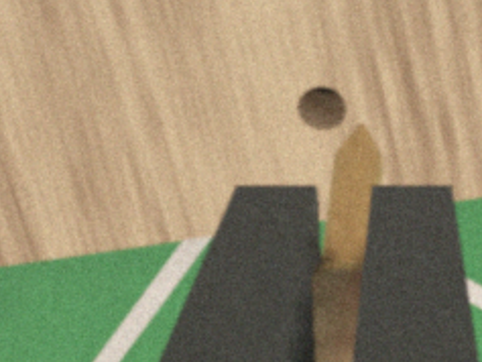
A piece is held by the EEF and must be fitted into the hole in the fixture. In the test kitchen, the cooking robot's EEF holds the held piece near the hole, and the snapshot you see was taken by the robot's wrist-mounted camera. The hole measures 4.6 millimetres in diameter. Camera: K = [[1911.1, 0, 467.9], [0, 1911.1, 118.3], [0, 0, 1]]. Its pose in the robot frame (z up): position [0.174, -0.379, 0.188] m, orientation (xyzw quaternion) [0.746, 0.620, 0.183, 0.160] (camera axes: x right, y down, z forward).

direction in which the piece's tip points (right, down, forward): [0.00, -0.48, 0.88]
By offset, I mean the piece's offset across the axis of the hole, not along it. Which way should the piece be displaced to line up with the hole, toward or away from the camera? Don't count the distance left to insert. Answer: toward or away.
away
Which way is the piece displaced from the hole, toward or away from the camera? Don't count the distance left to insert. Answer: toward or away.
toward
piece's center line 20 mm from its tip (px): (349, 246)
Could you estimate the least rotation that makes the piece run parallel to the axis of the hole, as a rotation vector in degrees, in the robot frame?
[0, 0, 0]
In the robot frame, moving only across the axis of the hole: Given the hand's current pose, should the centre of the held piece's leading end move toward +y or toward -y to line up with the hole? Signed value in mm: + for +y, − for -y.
-4
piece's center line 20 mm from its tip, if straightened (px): (349, 246)
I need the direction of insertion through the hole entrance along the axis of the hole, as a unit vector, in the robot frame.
[0.00, 0.08, -1.00]
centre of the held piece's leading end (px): (362, 125)
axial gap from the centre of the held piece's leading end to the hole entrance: 5 mm
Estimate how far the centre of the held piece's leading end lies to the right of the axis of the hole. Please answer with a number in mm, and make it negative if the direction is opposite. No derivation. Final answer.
4
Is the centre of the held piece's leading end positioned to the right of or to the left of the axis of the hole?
right
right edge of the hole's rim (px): (346, 111)
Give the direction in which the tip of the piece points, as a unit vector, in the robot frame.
[0.00, 0.08, -1.00]
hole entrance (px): (322, 108)
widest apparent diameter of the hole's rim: 50 px
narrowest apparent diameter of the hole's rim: 43 px
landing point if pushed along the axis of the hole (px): (365, 97)
